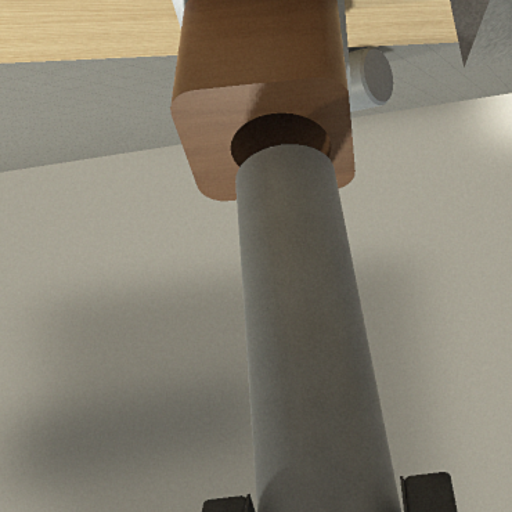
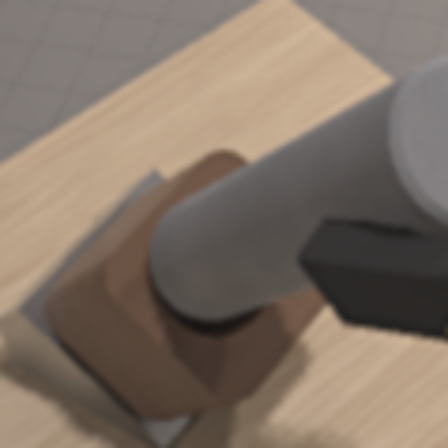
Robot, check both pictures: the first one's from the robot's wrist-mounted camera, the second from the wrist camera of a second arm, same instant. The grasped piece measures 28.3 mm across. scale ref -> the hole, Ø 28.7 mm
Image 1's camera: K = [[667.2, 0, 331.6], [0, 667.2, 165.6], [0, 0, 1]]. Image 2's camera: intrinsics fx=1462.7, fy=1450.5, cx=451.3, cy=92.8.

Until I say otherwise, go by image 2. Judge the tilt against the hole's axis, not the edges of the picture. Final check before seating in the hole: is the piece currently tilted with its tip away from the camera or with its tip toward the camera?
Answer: It is tilted with its tip 4.4° away from the camera.

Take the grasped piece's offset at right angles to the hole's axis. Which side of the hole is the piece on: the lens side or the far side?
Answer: the lens side

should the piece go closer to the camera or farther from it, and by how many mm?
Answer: farther from the camera, 2 mm

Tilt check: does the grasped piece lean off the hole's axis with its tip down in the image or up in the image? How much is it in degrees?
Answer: Up, 0.7°

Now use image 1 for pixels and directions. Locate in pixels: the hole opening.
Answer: [281, 149]

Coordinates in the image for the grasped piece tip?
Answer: [285, 175]

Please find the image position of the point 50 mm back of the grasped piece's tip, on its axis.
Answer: [306, 334]

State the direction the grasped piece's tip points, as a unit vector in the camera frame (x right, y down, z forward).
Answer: [-0.14, -0.75, 0.65]

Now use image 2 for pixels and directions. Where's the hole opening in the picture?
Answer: [214, 275]

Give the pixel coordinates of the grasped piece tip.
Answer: [208, 257]

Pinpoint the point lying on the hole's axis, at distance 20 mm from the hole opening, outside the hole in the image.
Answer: [250, 258]

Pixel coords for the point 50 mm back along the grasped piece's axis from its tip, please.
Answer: [293, 219]

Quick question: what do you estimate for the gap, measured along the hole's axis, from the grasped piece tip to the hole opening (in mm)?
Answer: 6 mm

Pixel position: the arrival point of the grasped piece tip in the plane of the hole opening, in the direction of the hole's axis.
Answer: [198, 262]

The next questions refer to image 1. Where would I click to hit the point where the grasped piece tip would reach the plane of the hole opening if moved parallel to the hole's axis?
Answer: [284, 160]

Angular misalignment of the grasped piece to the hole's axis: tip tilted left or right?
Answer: Left

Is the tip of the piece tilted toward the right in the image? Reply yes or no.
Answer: no

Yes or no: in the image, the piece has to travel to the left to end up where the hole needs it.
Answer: Yes

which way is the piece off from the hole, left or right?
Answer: right
